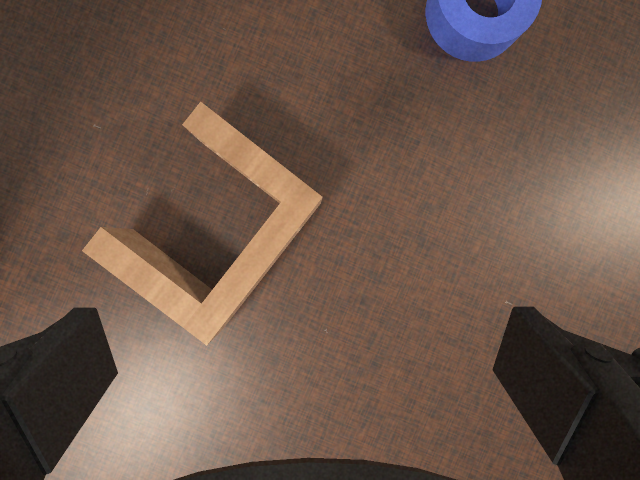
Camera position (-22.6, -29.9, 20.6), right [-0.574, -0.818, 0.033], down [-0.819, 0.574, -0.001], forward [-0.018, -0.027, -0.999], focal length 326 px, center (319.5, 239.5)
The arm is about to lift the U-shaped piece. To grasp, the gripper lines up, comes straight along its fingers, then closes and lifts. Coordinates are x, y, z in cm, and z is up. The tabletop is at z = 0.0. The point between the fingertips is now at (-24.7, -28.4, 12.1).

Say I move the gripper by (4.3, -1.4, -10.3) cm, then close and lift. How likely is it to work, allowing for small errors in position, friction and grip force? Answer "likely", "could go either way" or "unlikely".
likely

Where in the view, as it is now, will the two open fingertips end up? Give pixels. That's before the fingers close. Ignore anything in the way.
(195, 210) and (374, 211)

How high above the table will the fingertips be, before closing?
1.7 cm

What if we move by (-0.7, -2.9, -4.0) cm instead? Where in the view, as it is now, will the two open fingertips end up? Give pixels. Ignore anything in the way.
(247, 278) and (509, 279)

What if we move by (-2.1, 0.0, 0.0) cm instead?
(156, 407) and (545, 402)
